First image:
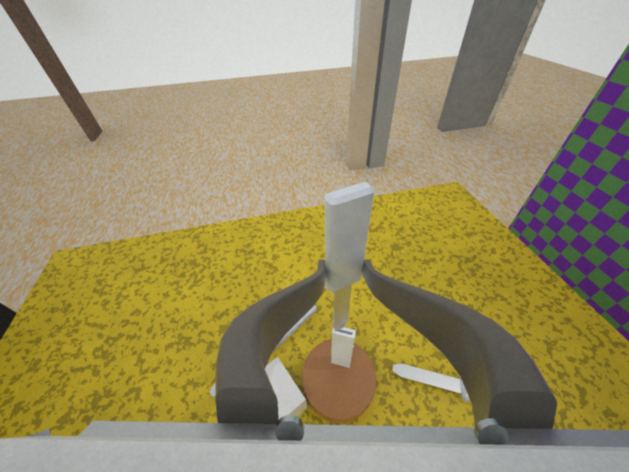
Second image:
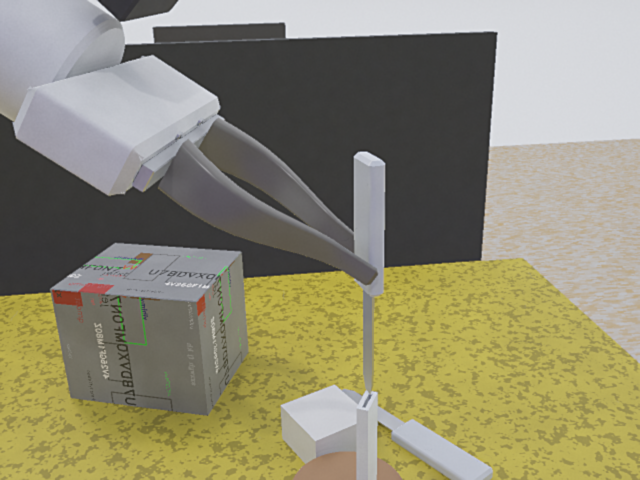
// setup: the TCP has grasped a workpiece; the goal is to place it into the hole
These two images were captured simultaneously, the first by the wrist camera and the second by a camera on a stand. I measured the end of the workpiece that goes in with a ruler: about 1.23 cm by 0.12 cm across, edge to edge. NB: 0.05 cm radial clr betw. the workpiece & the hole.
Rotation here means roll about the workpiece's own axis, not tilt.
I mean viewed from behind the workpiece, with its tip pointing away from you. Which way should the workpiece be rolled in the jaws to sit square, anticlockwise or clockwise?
clockwise
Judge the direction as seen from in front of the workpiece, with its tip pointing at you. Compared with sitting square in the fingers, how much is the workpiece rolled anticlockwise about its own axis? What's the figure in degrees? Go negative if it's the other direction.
-26
